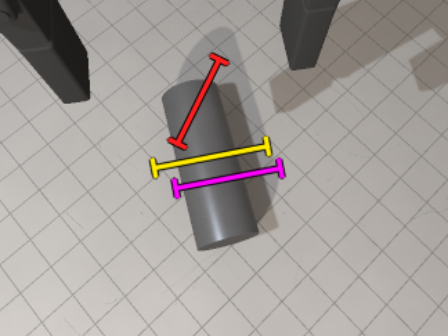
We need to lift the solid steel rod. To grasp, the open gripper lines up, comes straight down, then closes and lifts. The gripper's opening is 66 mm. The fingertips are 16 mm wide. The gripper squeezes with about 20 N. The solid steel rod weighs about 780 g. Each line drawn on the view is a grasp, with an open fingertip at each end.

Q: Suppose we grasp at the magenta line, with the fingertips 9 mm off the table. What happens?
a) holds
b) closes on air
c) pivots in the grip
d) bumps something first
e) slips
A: a
